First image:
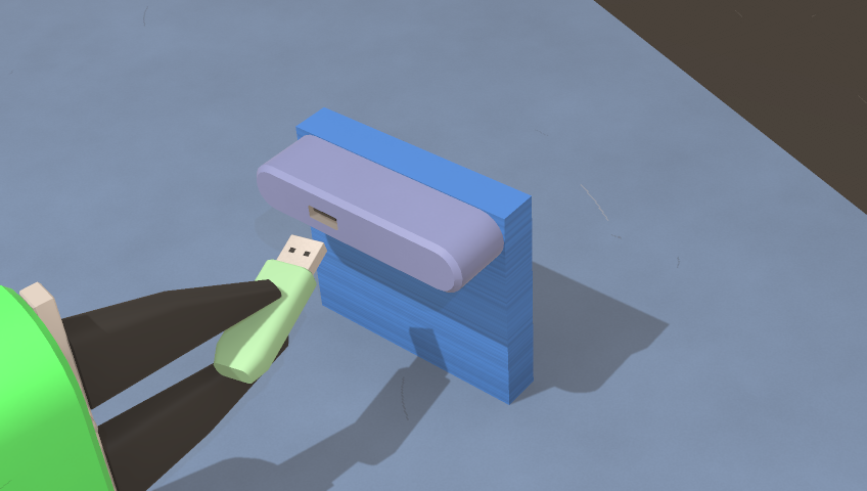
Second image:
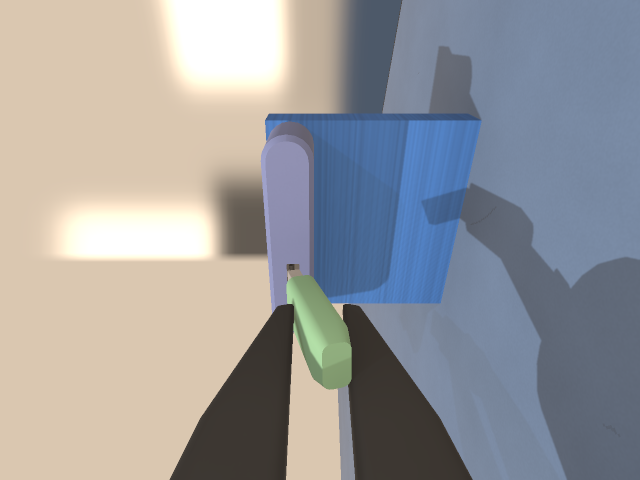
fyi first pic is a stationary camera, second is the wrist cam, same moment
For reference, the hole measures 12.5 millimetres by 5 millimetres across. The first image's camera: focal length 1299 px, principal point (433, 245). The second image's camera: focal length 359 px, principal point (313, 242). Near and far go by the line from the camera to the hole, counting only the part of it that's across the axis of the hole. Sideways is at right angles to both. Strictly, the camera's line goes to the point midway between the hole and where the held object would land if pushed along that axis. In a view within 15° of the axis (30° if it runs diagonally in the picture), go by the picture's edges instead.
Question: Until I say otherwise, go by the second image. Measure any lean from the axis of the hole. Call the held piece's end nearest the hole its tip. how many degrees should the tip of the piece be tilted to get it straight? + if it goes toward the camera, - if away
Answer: +15°
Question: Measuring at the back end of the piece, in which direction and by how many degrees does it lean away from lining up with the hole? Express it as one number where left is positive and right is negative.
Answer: -13°
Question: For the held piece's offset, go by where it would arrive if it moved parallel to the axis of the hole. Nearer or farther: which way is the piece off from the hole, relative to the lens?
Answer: Nearer
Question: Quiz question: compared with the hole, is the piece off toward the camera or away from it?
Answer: Toward it
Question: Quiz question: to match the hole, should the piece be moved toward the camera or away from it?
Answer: Away from it
